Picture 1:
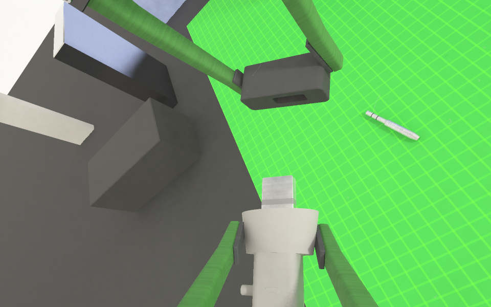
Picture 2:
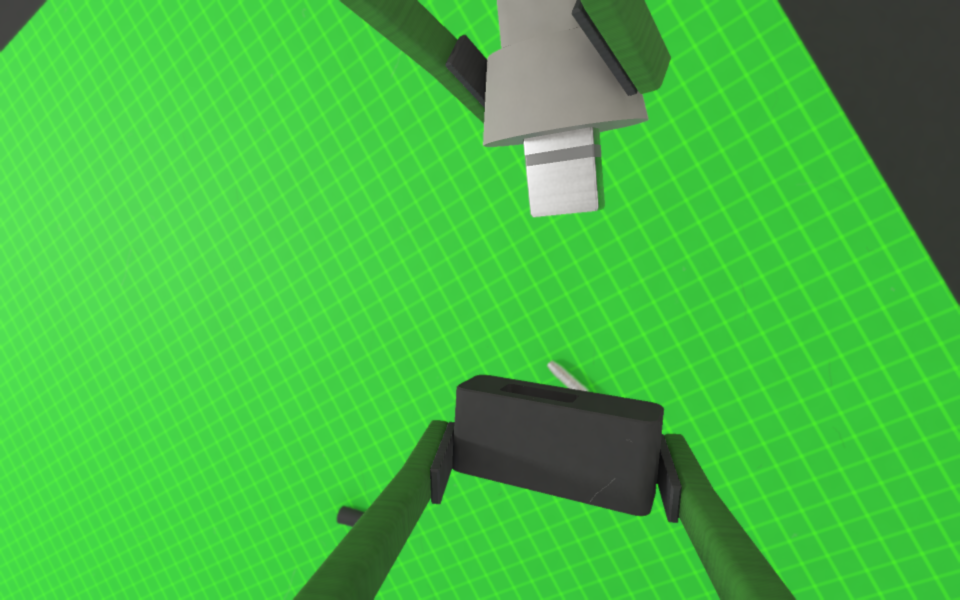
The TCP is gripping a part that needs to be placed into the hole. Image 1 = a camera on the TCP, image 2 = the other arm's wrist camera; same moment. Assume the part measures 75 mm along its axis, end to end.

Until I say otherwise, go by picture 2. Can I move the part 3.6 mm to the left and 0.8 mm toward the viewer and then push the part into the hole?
Not yet. Tilt the part's rear end 9.2° to the right and 3.9° away from the viewer, pivoting on its tip. Turn it 5.7° anticlockwise, as seen from its rear end. Then make that move, and guide it straight in.

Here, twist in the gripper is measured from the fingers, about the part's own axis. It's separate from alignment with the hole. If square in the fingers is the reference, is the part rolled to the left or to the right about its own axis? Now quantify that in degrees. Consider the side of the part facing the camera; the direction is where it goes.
18.1° right

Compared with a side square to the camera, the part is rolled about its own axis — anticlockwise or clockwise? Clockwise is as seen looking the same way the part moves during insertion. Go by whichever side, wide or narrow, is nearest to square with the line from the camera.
Clockwise
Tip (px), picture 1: [278, 178]
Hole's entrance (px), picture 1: [289, 99]
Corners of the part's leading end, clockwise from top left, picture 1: [262, 177], [292, 175], [295, 178], [266, 181]
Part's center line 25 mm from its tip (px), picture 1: [278, 226]
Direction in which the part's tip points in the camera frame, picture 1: [0.05, -0.92, 0.39]
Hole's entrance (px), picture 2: [539, 392]
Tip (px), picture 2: [567, 213]
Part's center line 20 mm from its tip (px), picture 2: [560, 126]
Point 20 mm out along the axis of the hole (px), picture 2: [544, 312]
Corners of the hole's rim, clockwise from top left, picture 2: [498, 390], [509, 383], [579, 395], [572, 403]
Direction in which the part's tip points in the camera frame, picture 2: [0.11, 0.98, 0.16]
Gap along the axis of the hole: 44.2 mm
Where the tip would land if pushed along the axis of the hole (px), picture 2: [553, 393]
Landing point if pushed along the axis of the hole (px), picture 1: [285, 101]

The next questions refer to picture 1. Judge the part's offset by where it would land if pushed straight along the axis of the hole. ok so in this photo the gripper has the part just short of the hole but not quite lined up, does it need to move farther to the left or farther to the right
farther to the right

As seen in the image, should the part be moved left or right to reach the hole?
Right
